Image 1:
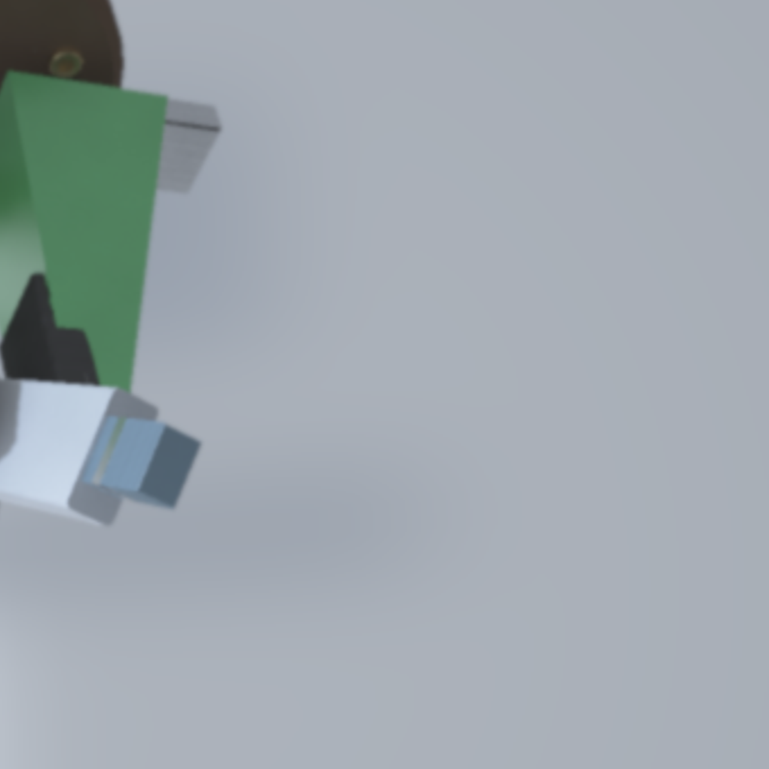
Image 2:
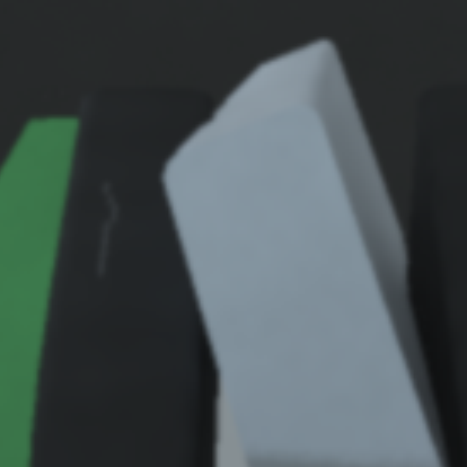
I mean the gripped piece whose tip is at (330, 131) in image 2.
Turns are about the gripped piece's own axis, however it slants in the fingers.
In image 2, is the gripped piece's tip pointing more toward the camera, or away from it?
away

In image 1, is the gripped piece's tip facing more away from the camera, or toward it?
toward

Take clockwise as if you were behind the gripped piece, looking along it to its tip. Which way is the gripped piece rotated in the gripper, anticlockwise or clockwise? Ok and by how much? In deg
anticlockwise, 20 degrees
